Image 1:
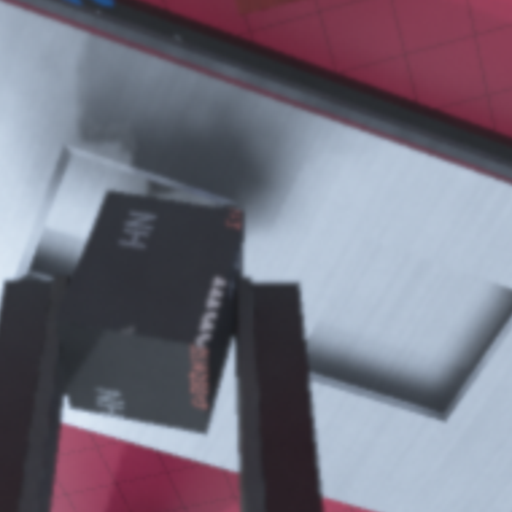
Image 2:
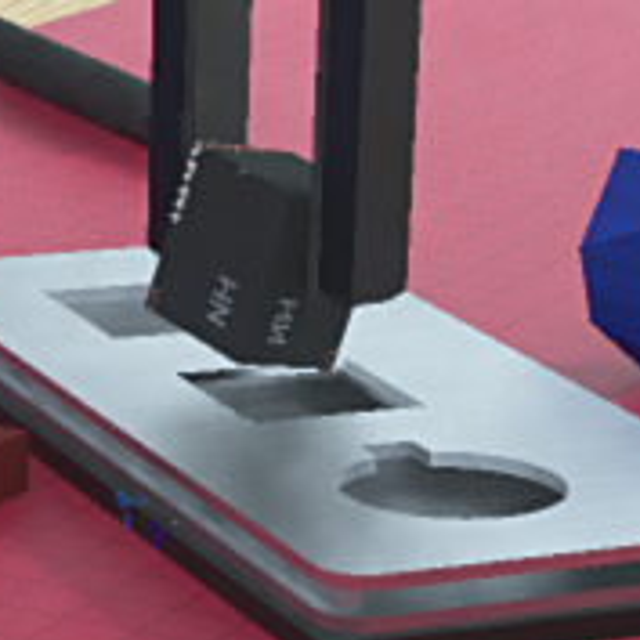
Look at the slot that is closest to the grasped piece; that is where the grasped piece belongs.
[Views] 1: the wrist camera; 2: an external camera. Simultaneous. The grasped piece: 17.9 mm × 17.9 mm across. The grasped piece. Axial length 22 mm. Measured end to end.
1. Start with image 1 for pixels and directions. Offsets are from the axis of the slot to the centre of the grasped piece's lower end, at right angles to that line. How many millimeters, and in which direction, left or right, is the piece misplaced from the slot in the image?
7.4 mm, right

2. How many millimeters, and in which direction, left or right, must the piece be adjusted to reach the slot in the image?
7.4 mm, left

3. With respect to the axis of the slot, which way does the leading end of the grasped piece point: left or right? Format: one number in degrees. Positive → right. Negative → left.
11

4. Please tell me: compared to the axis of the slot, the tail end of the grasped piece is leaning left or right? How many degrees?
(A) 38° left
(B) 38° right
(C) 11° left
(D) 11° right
C

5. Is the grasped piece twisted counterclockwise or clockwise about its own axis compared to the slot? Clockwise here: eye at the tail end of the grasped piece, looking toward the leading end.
counterclockwise

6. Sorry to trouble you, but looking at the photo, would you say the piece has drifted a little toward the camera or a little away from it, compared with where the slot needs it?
toward

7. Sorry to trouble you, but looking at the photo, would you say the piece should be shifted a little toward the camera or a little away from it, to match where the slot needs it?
away

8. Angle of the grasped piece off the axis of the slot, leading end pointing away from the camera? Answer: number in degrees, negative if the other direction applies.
-13

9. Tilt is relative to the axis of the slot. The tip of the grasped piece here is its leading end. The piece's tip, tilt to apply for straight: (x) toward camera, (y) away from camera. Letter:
y
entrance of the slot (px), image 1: (122, 243)
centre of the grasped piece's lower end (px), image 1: (177, 247)
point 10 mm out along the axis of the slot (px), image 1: (116, 288)
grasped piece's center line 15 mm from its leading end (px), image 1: (148, 336)
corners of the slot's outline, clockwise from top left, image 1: (71, 157), (222, 208), (167, 322), (25, 277)
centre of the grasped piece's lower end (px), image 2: (238, 338)
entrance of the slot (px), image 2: (299, 389)
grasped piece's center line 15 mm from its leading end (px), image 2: (275, 225)
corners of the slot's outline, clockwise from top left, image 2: (190, 375), (340, 362), (411, 404), (257, 418)
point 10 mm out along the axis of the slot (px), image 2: (301, 311)
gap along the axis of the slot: 5.5 mm
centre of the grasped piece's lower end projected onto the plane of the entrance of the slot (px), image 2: (237, 381)
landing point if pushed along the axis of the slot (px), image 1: (178, 223)
